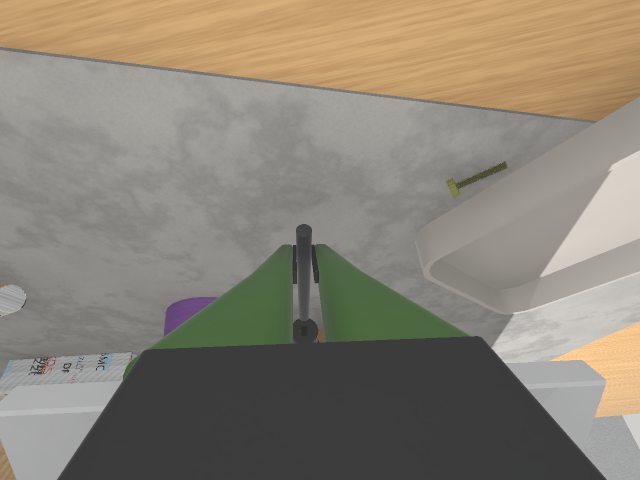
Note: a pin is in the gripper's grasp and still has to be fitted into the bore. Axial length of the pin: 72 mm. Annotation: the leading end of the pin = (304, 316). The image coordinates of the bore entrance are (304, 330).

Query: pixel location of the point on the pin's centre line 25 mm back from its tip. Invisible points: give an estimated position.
(304, 293)
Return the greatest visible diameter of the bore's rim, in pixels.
11
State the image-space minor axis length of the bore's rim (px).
10
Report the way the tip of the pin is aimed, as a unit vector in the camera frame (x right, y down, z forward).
[-0.04, 0.59, 0.81]
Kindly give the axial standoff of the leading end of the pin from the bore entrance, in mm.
18
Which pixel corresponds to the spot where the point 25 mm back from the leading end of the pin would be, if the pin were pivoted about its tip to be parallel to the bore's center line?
(304, 293)
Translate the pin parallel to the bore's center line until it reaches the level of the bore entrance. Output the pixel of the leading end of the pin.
(303, 329)
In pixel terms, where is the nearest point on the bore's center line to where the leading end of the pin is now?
(304, 317)
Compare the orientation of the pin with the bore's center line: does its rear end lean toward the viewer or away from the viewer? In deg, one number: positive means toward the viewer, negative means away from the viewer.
0
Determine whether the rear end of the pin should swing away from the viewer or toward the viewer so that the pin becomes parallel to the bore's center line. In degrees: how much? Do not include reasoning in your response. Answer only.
0°
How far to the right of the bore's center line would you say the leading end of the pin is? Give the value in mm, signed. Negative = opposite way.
0
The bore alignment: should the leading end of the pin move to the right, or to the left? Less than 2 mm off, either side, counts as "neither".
neither
